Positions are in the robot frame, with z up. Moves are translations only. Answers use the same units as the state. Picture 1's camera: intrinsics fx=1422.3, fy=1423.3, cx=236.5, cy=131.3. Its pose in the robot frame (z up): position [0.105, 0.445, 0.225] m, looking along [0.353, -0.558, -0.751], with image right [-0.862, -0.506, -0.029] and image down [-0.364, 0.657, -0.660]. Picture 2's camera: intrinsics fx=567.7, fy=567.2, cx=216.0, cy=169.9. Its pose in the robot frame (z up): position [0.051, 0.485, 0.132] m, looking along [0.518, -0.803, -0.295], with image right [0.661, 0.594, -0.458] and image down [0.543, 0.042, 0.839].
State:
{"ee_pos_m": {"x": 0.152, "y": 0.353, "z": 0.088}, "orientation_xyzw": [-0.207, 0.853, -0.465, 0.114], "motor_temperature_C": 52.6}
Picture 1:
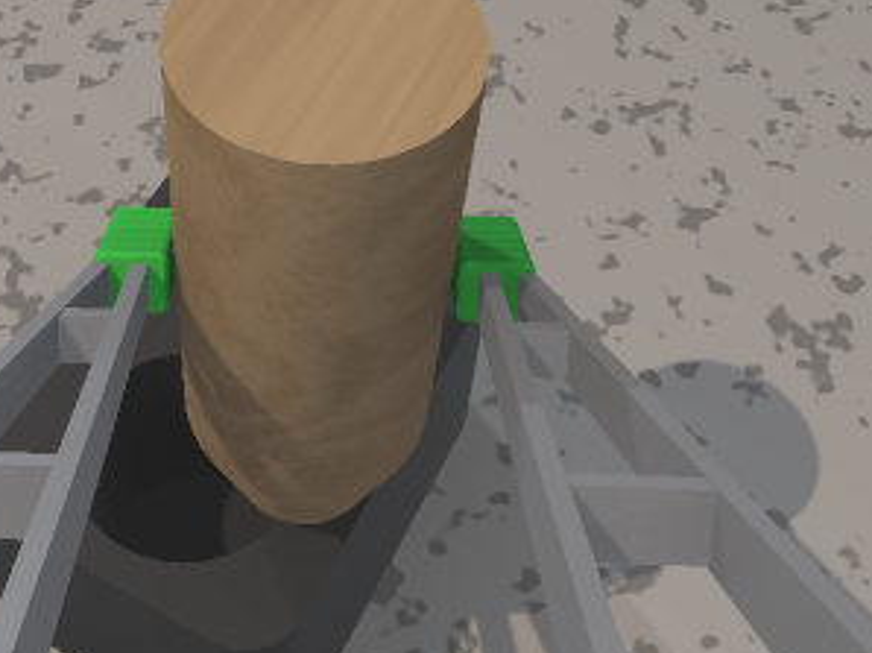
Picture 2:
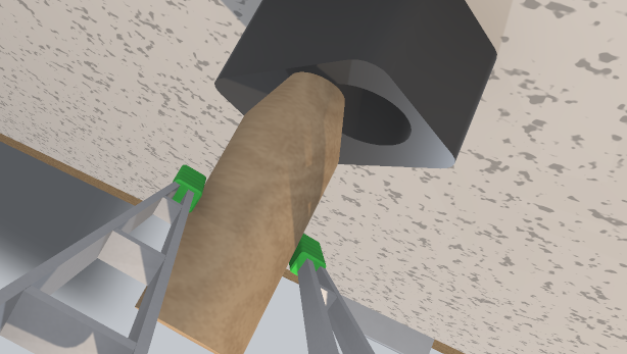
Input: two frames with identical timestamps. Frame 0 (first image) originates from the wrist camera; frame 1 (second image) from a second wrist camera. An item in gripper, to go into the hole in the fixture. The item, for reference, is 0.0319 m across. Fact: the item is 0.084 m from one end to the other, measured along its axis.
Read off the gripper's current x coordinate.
0.152 m

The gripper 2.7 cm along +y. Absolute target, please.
{"x": 0.152, "y": 0.380, "z": 0.088}

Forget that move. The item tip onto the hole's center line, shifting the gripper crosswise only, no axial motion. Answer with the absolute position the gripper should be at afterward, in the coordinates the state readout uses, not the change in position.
{"x": 0.167, "y": 0.359, "z": 0.088}
